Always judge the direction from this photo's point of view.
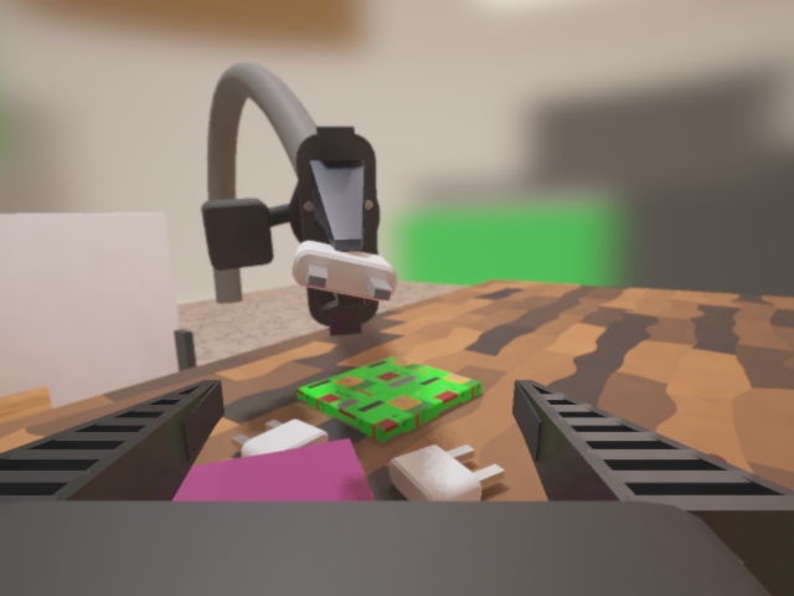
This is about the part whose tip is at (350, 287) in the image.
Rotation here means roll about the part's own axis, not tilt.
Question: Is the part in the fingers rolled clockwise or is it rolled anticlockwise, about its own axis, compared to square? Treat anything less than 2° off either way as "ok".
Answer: Clockwise

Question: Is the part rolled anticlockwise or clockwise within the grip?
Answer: Clockwise

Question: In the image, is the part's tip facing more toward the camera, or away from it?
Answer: Toward
